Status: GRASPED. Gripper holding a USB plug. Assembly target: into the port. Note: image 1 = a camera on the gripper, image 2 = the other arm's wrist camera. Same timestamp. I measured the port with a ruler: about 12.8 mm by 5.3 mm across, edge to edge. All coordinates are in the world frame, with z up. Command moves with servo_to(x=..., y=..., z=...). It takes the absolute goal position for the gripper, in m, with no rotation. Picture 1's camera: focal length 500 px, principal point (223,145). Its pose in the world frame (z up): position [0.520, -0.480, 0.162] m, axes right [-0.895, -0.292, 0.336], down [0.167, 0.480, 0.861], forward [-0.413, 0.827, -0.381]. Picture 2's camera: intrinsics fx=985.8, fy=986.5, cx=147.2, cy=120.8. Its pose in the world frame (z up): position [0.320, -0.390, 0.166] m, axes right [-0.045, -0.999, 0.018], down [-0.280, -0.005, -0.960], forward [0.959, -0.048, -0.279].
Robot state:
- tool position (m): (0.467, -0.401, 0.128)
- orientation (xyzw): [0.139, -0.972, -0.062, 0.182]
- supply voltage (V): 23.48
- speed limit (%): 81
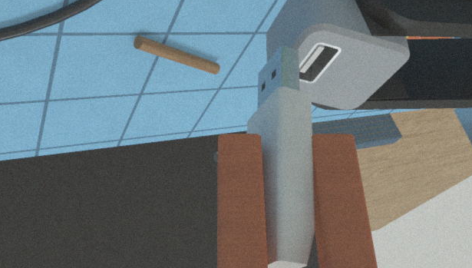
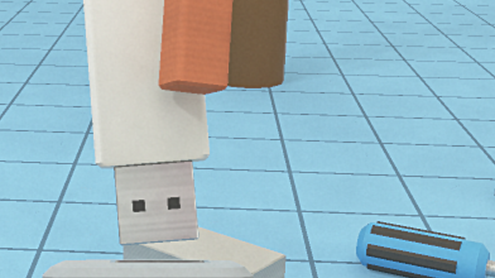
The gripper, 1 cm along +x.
servo_to(x=0.477, y=-0.401, z=0.128)
